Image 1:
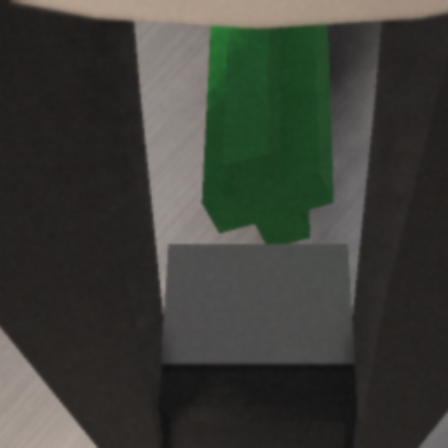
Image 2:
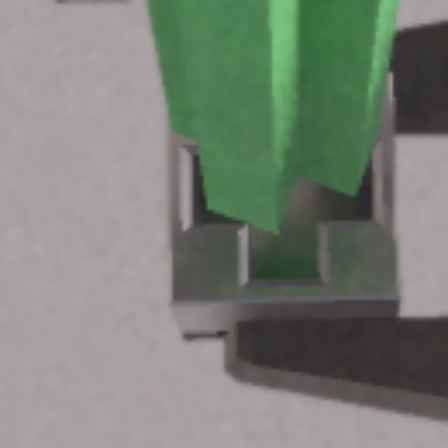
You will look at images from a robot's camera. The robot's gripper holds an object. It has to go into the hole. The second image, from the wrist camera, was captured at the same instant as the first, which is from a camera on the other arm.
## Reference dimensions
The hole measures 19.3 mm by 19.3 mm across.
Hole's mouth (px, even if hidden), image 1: (257, 301)
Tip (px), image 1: (267, 203)
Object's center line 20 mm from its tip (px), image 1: (268, 115)
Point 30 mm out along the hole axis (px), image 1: (257, 159)
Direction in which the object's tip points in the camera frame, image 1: [-0.01, 0.82, -0.58]
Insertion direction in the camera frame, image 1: [0.00, 0.80, -0.60]
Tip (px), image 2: (275, 130)
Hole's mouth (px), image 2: (282, 186)
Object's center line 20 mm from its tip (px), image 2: (274, 80)
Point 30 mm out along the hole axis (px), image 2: (274, 123)
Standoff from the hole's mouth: 20.2 mm
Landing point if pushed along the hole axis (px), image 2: (280, 172)
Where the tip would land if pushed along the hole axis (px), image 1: (268, 302)
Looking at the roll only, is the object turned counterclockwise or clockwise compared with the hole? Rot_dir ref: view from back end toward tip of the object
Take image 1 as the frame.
Clockwise
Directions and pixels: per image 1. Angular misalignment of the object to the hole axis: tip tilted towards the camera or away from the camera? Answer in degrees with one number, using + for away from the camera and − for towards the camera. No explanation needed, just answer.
+1.2
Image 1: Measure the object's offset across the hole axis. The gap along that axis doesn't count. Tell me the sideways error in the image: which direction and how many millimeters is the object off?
Right, 1.5 mm
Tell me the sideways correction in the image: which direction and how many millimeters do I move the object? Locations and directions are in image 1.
Left, 1.5 mm
